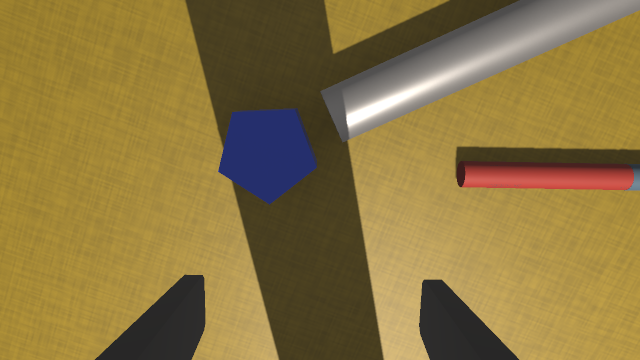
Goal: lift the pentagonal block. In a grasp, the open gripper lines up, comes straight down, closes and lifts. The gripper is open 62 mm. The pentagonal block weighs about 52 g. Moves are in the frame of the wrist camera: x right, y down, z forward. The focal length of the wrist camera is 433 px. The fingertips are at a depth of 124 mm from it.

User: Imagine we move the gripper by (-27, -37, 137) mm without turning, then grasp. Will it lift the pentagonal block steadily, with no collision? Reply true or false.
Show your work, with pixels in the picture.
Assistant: Open fingertips: (220, 176) and (323, 178)
Their height above the table: 9 mm
Way in: clear.
The fingers overlap it by 20 mm from their tips.
Width at the pads: 53 mm
Once gripped, the pads press on it about 20° from head-on.
Weight: about 52 g
Center of mass: (269, 150), 17 mm horizontally from the middle of where it's gripped
The pads can hold that.
Answer: true
